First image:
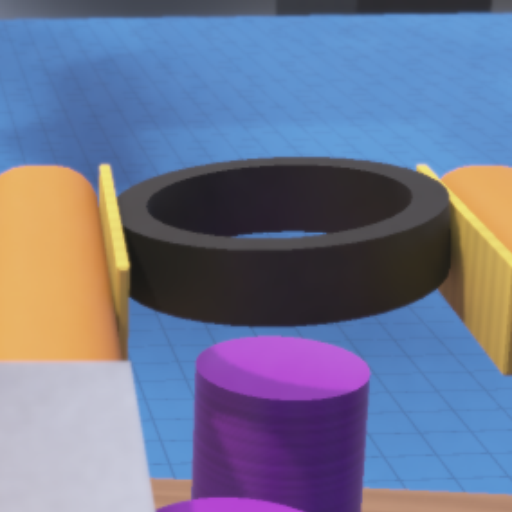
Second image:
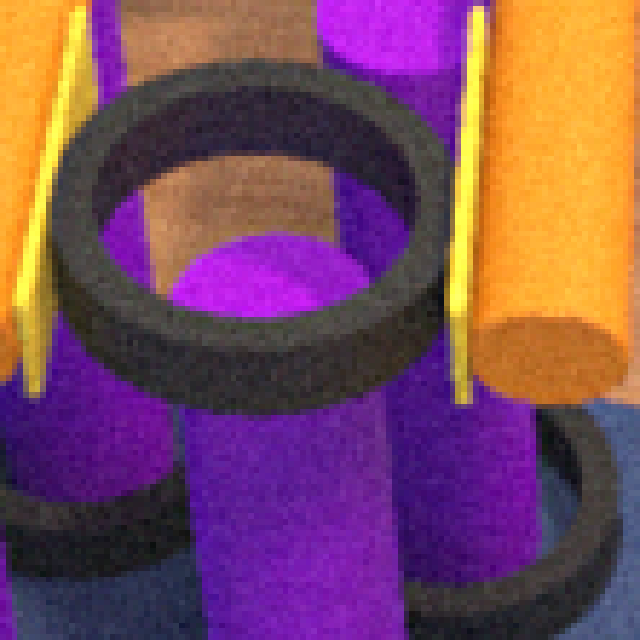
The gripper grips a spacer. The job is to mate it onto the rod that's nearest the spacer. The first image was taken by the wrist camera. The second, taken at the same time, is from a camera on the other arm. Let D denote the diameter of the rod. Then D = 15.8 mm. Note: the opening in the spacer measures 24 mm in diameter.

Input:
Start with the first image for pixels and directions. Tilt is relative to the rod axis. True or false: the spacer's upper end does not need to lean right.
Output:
false
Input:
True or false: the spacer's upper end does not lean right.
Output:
true
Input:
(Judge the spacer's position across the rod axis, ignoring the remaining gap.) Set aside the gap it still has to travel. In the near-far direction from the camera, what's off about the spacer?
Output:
It's too far from the camera.
